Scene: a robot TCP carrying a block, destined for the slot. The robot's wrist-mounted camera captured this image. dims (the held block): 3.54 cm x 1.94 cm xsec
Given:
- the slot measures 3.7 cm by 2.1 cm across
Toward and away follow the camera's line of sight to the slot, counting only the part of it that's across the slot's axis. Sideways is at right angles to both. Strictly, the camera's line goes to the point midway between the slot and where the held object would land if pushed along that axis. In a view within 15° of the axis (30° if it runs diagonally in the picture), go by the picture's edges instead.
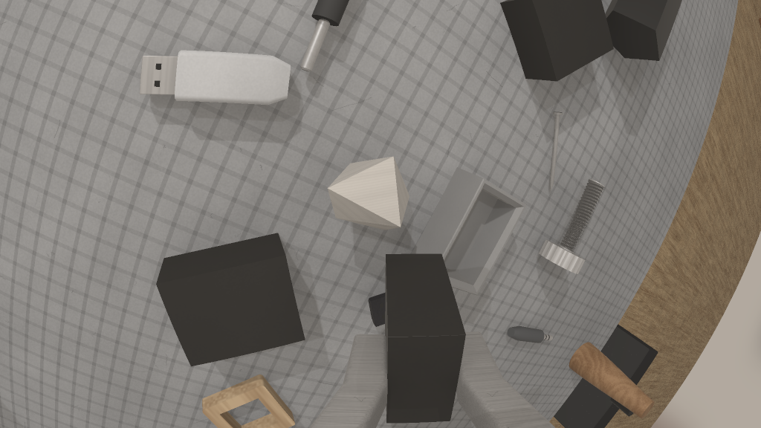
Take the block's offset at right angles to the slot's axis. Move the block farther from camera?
Yes

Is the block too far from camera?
No

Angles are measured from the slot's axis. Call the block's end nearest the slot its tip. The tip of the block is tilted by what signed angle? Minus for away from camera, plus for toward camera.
-14°

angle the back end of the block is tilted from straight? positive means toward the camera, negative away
+14°

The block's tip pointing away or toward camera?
away

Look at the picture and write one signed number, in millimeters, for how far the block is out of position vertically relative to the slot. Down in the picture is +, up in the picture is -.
+33 mm

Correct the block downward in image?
No

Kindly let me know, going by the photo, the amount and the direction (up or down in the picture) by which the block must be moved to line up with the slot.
Up, 33 mm

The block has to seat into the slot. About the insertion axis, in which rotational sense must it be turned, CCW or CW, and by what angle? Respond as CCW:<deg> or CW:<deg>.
CW:29

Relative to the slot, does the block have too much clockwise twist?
No.

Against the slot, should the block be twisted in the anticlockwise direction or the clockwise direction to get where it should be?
clockwise

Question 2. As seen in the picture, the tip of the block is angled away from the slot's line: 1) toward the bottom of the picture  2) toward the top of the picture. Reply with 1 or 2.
2

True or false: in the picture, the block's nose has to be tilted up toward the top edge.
False
